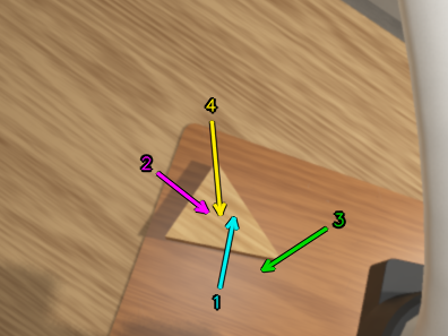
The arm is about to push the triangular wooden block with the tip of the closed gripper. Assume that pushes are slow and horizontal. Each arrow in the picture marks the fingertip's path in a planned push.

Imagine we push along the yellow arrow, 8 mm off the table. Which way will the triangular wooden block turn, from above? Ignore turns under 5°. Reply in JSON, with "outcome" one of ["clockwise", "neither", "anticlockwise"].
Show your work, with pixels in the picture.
The push goes from (212, 122) to (220, 213).
In the picture, it goes mostly down.
The center of mass is at (220, 221).
The push's line passes through the center of mass.
Pushing down, through the center of mass, slides it with almost no turn.
Answer: {"outcome": "neither"}
